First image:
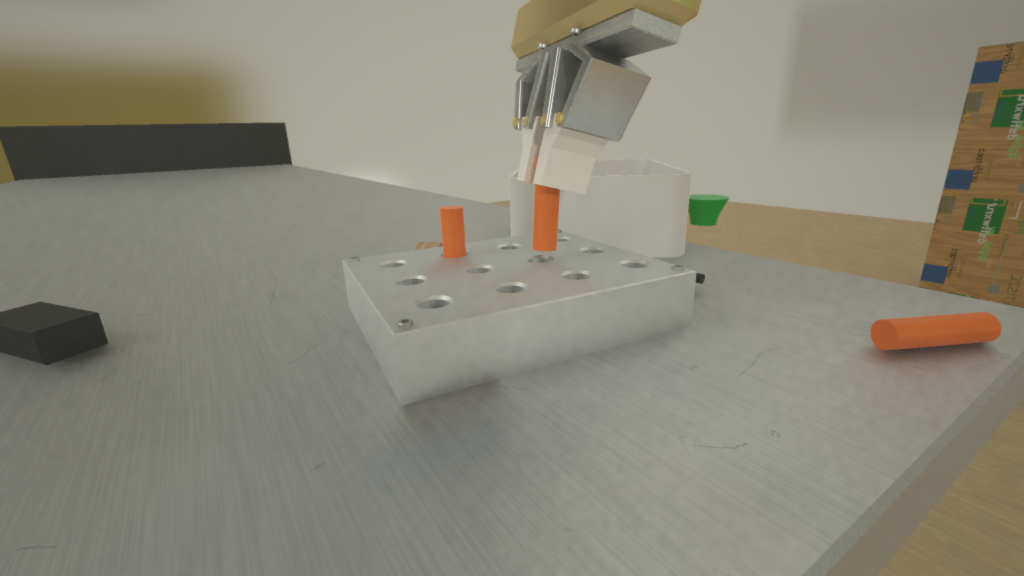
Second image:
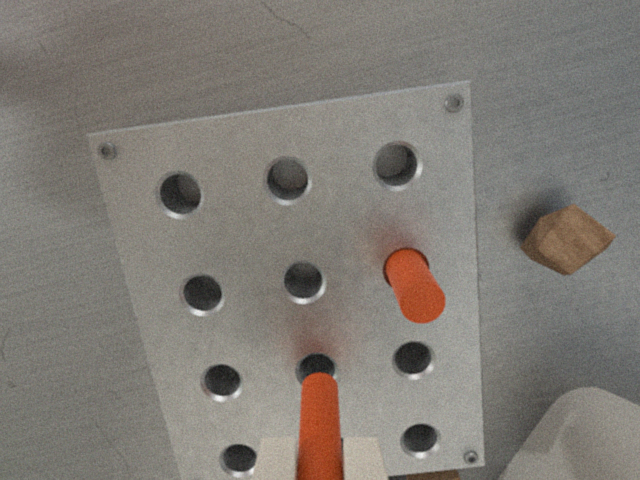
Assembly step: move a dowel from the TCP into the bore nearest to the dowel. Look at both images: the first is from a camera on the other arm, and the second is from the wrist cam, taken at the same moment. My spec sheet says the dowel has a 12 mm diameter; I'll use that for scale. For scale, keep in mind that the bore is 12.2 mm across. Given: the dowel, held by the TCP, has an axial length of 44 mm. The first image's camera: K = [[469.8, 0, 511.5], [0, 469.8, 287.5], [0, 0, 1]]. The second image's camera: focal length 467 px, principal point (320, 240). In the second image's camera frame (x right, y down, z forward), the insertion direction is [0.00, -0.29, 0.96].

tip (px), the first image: (544, 248)
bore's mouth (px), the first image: (539, 258)
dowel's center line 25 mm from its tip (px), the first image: (547, 197)
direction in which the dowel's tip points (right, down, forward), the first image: [-0.03, 0.96, 0.29]
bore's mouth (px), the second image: (316, 371)
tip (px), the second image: (319, 387)
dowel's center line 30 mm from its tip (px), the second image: (319, 461)
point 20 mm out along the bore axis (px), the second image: (316, 410)
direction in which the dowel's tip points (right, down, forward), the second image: [0.00, -0.36, 0.93]
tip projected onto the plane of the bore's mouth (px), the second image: (319, 379)
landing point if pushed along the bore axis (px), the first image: (544, 257)

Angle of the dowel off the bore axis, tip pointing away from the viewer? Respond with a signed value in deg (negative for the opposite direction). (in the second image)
-4

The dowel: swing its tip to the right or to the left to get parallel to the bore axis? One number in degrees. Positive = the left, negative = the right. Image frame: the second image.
0

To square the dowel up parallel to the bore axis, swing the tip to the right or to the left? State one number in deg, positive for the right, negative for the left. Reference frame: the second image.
0

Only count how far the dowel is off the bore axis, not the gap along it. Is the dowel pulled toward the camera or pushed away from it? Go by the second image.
pushed

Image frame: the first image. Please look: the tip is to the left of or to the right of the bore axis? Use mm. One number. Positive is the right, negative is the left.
2.5

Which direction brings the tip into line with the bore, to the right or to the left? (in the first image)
left

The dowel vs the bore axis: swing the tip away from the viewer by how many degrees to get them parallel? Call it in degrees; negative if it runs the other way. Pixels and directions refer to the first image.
2

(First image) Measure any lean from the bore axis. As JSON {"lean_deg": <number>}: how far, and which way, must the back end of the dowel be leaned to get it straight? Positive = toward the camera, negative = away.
{"lean_deg": 2}
